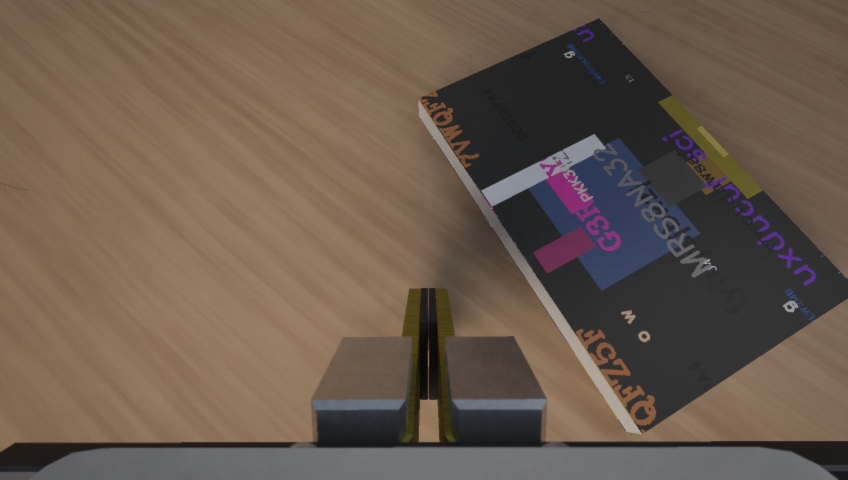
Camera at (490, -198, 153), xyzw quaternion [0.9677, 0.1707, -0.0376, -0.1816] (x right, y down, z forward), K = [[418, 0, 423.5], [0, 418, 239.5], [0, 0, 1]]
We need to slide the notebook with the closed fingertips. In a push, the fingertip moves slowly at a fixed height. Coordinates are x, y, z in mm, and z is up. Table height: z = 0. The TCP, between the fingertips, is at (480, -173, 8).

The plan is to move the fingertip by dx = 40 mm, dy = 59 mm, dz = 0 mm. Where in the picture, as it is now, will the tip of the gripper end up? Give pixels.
(579, 210)

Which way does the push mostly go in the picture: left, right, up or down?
right

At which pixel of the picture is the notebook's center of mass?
(610, 192)

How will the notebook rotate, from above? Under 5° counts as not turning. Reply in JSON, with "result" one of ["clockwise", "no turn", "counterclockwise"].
{"result": "no turn"}
